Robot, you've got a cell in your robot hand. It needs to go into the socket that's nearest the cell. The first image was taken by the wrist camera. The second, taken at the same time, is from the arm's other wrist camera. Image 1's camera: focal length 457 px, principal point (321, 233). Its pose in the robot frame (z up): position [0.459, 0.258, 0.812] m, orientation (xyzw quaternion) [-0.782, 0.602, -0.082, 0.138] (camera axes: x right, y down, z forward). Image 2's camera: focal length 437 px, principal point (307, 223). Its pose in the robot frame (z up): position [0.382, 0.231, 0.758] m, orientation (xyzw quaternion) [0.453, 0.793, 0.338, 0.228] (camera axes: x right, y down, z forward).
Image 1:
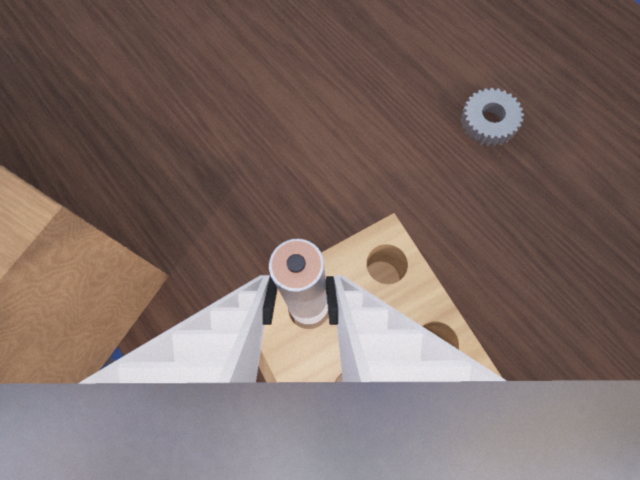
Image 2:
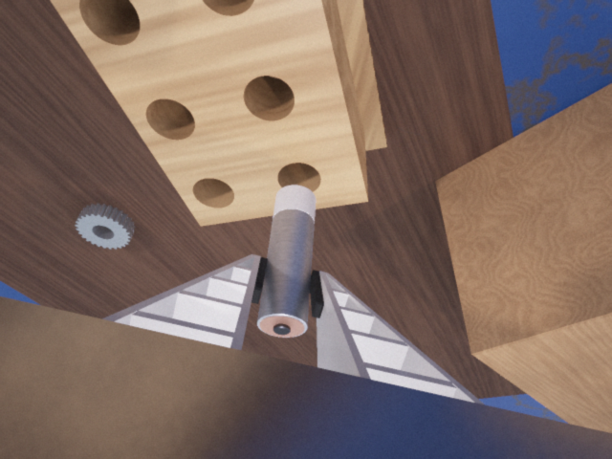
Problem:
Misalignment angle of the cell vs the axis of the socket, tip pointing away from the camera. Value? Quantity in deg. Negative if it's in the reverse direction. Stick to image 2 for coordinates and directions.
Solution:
-2
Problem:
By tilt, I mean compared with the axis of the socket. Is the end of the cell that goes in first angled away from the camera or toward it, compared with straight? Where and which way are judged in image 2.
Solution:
toward
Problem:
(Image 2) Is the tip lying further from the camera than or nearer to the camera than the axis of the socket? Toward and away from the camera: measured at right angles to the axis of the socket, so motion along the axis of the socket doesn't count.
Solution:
Nearer
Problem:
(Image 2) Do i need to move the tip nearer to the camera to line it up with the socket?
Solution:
No
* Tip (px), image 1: (308, 304)
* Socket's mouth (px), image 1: (309, 307)
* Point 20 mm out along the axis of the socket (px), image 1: (305, 298)
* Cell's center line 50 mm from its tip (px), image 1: (296, 264)
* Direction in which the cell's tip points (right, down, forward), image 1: [0.04, 0.35, 0.93]
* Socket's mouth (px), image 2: (299, 179)
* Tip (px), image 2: (296, 198)
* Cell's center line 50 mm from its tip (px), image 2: (282, 327)
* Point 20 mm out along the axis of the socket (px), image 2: (295, 218)
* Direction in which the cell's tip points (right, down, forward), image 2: [0.06, -0.77, 0.64]
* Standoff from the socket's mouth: 10.9 mm
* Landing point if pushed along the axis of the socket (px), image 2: (298, 177)
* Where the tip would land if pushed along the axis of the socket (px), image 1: (310, 309)
